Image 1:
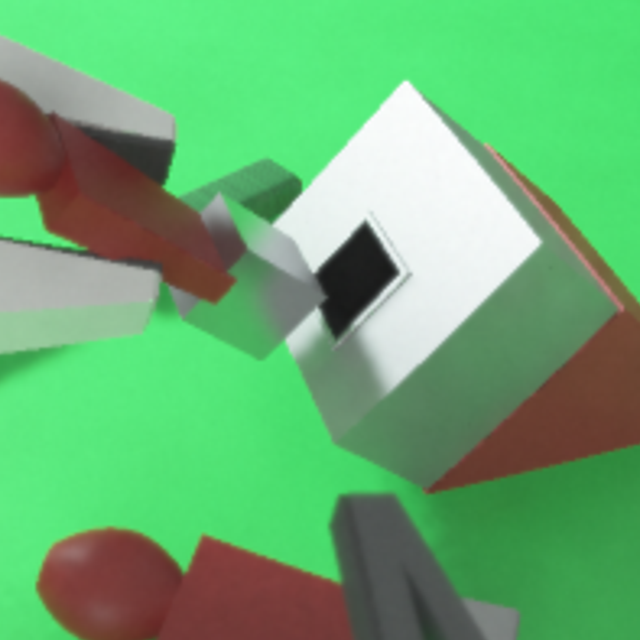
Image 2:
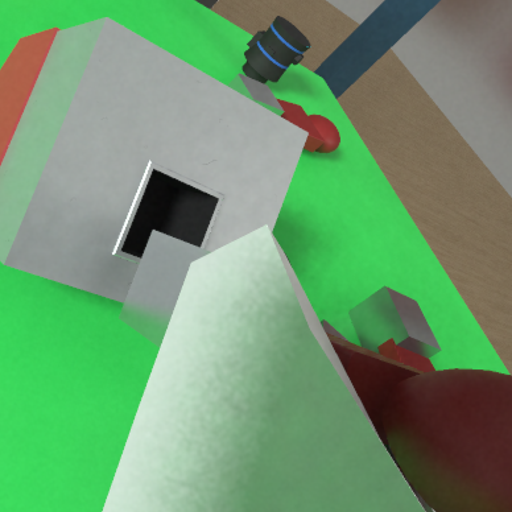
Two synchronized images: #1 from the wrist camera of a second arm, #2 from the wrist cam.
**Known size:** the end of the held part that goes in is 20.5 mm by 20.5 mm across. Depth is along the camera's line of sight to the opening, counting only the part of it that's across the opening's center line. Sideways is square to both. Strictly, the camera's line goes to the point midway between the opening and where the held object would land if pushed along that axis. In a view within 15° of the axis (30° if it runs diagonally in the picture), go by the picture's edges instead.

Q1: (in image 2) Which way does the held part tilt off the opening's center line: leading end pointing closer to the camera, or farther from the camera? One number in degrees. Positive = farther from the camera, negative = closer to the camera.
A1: -1

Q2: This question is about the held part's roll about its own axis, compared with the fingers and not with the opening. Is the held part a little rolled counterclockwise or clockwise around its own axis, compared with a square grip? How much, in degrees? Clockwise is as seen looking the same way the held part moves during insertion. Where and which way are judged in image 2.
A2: 29° counterclockwise

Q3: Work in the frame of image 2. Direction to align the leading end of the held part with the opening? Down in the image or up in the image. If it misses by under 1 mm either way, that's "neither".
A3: Up

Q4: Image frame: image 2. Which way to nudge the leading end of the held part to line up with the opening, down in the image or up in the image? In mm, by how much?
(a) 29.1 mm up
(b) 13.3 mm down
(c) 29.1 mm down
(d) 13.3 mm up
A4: d

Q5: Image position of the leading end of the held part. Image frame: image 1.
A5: (280, 300)

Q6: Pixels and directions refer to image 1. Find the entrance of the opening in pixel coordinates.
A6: (351, 278)

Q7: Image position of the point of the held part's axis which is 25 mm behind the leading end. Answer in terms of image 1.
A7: (198, 253)

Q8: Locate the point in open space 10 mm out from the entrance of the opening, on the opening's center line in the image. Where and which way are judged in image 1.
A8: (321, 259)

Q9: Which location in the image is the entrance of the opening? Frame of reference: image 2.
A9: (171, 223)

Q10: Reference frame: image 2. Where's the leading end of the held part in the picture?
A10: (170, 285)

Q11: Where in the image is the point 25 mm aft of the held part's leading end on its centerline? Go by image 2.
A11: (237, 320)

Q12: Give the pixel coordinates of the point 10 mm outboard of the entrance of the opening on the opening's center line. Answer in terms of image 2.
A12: (193, 231)

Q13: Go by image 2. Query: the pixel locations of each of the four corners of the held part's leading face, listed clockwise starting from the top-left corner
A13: (151, 231), (217, 257), (187, 335), (119, 315)

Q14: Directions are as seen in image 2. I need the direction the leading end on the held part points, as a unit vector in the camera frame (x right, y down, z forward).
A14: [-0.48, -0.09, 0.87]

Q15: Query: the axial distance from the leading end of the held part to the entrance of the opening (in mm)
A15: 9.6

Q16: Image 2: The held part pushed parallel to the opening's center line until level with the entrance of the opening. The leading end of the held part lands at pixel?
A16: (150, 274)

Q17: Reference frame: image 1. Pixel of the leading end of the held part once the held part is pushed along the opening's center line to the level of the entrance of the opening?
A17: (310, 317)
